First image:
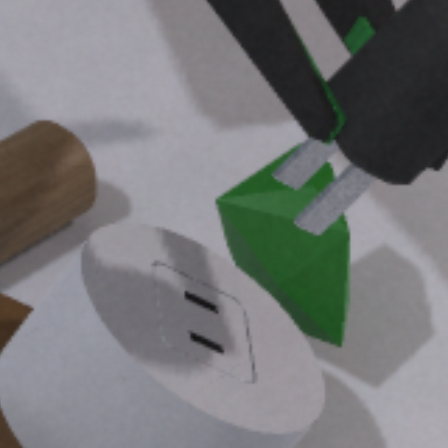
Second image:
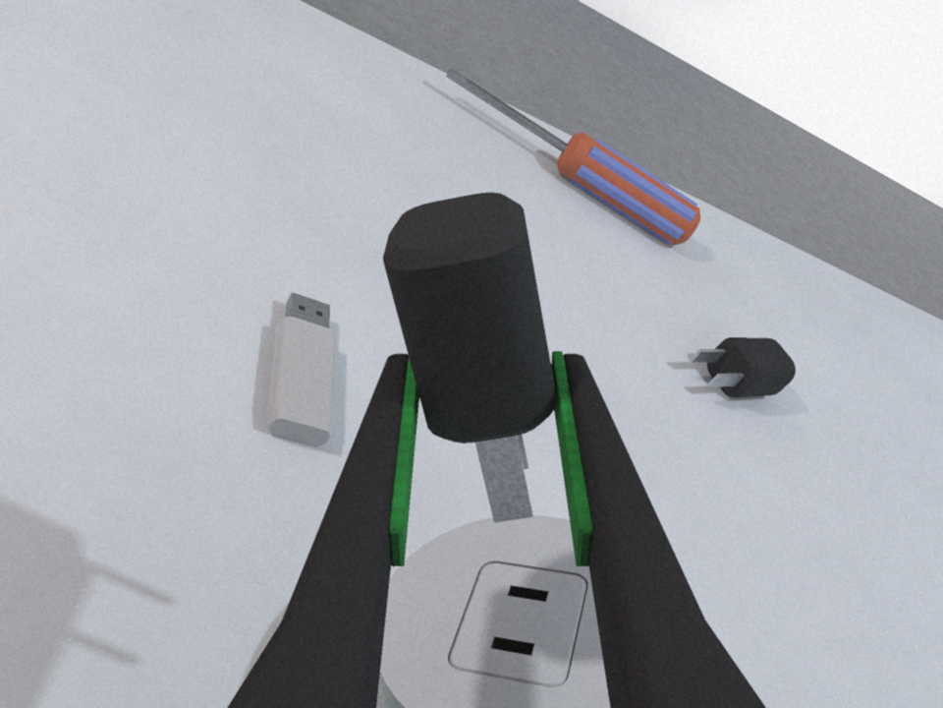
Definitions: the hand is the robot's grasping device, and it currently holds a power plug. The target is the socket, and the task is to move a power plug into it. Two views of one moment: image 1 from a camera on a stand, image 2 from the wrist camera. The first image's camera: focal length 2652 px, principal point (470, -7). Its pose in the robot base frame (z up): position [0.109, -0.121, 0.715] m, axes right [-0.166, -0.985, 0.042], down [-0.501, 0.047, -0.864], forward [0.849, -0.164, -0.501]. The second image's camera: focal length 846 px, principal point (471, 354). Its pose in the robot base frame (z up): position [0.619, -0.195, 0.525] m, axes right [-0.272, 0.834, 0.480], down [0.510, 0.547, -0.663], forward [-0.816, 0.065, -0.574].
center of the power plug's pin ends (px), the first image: (294, 205)
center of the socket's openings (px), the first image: (203, 322)
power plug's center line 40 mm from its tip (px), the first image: (441, 61)
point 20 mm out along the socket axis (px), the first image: (263, 247)
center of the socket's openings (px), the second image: (520, 618)
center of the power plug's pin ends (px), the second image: (512, 493)
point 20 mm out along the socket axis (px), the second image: (515, 538)
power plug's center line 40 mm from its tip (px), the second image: (464, 276)
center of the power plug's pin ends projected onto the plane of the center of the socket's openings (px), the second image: (519, 621)
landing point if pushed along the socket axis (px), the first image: (203, 320)
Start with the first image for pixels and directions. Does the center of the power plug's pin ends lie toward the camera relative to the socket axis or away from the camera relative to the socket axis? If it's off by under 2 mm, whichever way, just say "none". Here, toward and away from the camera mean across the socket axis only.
none
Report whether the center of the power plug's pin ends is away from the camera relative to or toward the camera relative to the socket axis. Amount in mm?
away, 0.5 mm
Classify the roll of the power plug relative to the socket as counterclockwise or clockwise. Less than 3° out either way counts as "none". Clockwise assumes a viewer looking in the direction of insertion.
counterclockwise
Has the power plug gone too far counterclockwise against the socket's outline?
Yes
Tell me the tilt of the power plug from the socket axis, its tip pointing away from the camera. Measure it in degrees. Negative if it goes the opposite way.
-3
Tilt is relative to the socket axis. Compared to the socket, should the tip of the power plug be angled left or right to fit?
Right.
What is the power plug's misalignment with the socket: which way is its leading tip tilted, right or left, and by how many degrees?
Left, 7 degrees
